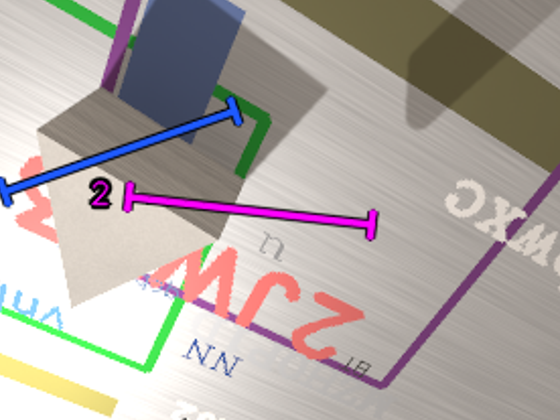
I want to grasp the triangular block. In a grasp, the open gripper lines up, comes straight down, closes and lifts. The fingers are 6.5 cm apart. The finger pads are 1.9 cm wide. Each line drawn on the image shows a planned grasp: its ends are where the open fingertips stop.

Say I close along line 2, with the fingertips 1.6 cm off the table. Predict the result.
A finger hits the triangular block on the way in.
